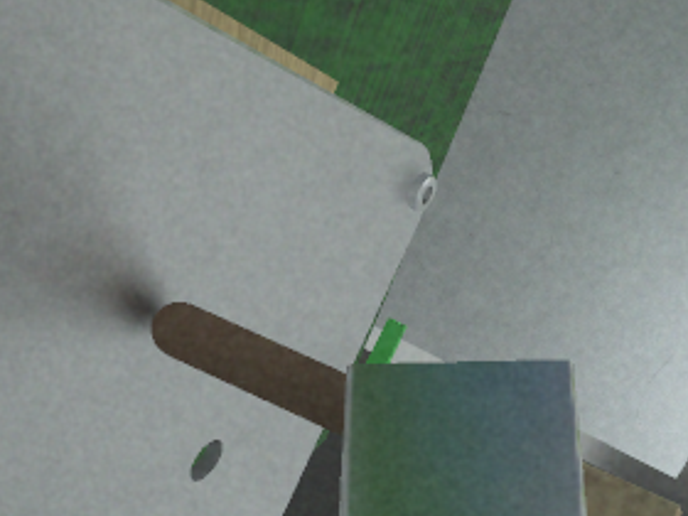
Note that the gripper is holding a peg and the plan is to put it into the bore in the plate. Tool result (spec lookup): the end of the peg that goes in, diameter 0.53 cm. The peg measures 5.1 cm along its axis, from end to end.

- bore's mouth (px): (206, 460)
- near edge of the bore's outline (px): (197, 455)
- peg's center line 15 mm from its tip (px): (295, 382)
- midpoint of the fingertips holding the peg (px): (460, 417)
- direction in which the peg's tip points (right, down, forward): [-0.90, -0.40, 0.19]
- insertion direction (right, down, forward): [-0.84, -0.48, 0.24]
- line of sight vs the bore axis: 64 degrees
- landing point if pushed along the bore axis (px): (156, 318)
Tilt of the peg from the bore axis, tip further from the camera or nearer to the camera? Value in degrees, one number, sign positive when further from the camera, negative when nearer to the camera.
-2
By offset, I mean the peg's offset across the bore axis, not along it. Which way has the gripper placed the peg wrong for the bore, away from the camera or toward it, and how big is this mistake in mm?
Toward the camera, 25 mm.
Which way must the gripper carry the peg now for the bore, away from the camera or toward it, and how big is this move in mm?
Away from the camera, 25 mm.
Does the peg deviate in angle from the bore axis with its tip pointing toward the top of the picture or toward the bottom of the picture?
down
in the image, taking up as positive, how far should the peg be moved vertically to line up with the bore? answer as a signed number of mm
-10 mm
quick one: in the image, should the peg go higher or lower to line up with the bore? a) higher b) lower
b
